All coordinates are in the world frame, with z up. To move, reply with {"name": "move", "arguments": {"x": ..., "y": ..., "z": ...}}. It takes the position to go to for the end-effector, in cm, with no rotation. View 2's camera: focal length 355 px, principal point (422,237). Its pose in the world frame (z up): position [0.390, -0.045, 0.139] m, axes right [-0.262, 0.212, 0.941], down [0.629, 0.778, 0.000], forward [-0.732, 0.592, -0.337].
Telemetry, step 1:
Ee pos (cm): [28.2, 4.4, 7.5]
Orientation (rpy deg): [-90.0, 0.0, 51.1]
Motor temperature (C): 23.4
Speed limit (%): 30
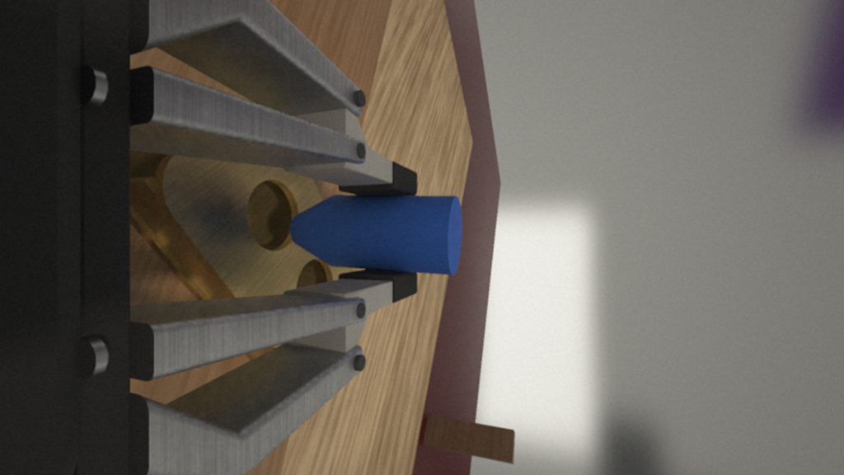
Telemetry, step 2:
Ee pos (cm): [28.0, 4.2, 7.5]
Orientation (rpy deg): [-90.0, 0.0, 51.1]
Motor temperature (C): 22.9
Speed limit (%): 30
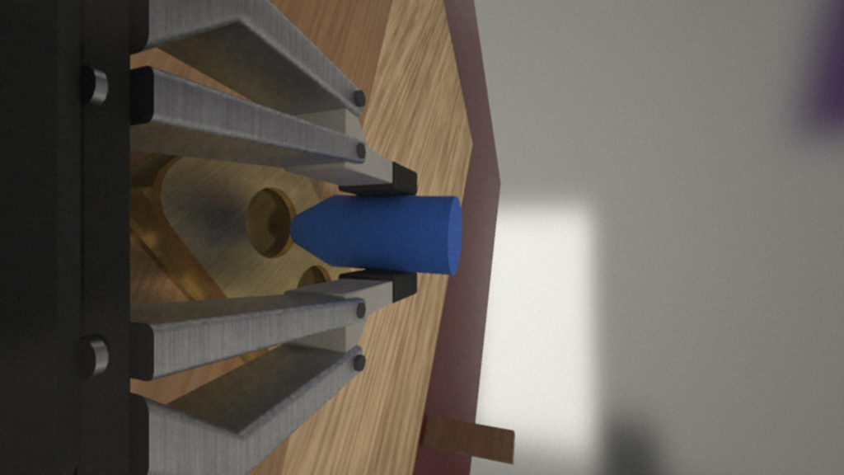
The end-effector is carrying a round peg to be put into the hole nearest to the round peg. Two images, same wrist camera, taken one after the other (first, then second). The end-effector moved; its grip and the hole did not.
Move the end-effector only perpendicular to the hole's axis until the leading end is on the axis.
{"name": "move", "arguments": {"x": 28.2, "y": 3.7, "z": 7.5}}
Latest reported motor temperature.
22.9 C
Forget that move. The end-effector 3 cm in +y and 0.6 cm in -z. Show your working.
Now at [28.0, 4.2, 7.5]
Move by [0.0, 3.0, -0.6]
x: 28.0 + 0.0 = 28.0
y: 4.2 + 3.0 = 7.2
z: 7.5 - 0.6 = 6.9
Answer: {"name": "move", "arguments": {"x": 28.0, "y": 7.2, "z": 6.9}}
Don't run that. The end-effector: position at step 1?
[28.2, 4.4, 7.5]
